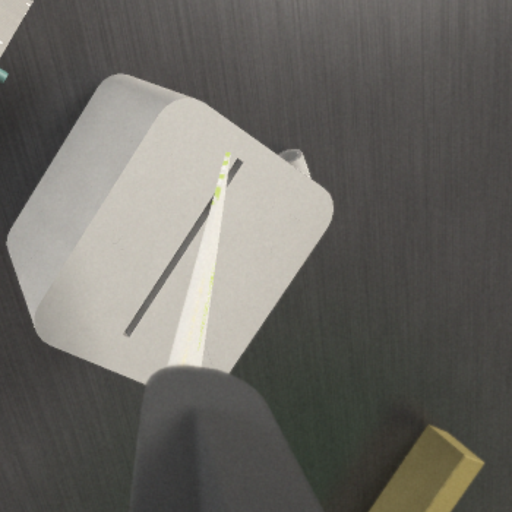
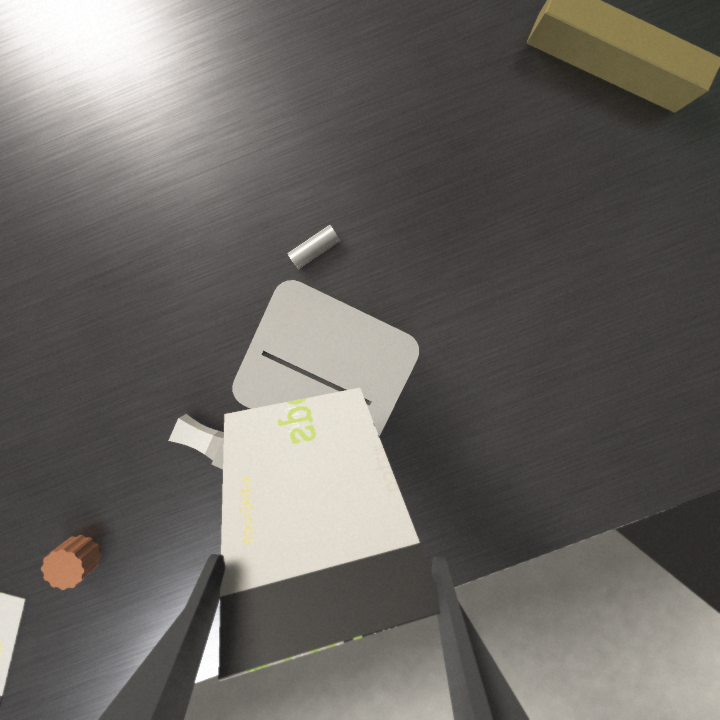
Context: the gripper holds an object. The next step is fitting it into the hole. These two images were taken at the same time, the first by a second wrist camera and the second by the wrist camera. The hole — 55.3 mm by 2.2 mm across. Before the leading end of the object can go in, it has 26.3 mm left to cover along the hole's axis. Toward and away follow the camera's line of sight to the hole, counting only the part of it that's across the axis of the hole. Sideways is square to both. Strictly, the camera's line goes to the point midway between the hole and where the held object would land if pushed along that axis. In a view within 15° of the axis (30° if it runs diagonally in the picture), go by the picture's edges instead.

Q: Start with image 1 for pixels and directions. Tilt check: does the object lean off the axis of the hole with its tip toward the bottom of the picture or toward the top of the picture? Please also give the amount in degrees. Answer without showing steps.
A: 29 degrees up
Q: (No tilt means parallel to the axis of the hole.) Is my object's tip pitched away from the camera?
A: Yes.
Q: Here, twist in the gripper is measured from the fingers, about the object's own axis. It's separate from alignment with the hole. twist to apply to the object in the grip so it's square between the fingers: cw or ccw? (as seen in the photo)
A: cw
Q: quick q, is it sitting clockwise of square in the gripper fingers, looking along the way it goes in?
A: no
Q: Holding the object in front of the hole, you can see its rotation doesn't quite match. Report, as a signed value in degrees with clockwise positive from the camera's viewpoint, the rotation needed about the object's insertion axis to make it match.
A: +32 degrees
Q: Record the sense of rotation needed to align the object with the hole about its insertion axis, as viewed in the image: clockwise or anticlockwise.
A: clockwise
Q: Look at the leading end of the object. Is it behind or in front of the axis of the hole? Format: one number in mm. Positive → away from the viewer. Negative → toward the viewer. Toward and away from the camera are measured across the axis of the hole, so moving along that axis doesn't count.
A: -8.2
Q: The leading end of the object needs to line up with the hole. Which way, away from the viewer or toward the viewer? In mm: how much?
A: 8.2 mm away
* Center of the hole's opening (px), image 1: (182, 249)
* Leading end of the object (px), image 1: (212, 266)
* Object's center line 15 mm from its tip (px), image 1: (203, 309)
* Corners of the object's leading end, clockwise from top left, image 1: (225, 157), (229, 158), (202, 356), (199, 355)
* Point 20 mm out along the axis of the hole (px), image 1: (216, 282)
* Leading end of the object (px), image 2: (294, 401)
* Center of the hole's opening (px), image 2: (317, 378)
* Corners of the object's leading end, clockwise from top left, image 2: (228, 413), (356, 387), (356, 389), (228, 414)
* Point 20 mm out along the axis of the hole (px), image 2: (312, 385)
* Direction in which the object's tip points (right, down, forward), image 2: [-0.24, -0.58, 0.78]
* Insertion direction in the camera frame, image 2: [-0.01, -0.10, 1.00]
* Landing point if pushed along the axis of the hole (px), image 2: (302, 389)
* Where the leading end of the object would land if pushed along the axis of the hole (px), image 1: (167, 225)
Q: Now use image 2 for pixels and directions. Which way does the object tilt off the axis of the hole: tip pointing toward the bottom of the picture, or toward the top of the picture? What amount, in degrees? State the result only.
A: 30 degrees up
